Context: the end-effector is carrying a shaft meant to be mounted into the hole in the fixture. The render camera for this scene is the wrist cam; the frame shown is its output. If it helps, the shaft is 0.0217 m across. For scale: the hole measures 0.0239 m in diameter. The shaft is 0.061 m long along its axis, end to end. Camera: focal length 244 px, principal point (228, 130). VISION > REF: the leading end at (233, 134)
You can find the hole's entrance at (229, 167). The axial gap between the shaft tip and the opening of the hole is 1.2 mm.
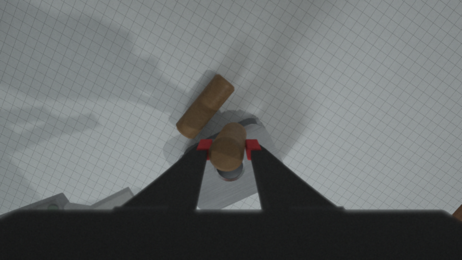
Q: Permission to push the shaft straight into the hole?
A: No. Tilt the shaft's back end 6° right and 3° to the far side, pivoting on its leading end. Move the shaft 4.6 mm left and 29.8 mm to the far side. Then guide it straight in.
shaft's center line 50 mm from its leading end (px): (227, 150)
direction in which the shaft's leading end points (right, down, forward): [0.10, -0.19, 0.98]
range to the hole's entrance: 21.7 cm
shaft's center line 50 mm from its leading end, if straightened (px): (235, 154)
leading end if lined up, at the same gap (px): (229, 167)
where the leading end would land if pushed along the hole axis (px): (233, 134)
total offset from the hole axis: 30.2 mm
